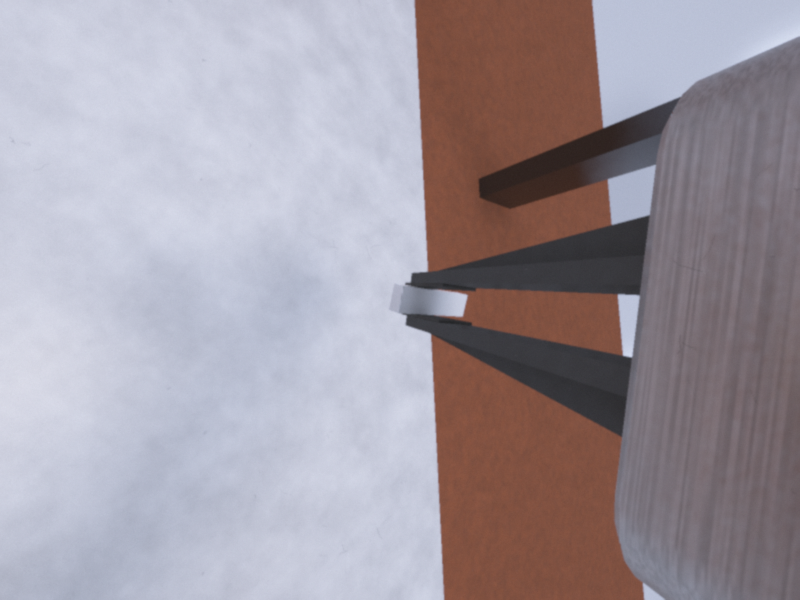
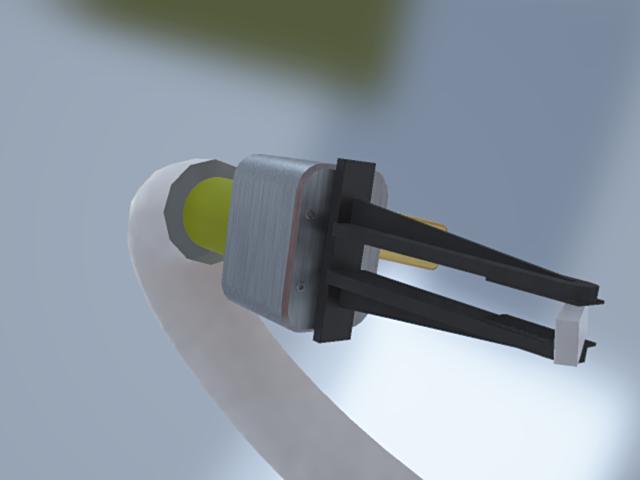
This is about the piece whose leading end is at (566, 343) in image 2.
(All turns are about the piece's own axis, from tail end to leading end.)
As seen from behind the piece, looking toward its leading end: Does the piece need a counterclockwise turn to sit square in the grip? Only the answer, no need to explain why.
Yes
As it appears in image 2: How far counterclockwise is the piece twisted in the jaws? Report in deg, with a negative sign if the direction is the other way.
7.5
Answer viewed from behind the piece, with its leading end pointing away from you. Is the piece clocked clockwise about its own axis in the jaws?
Yes
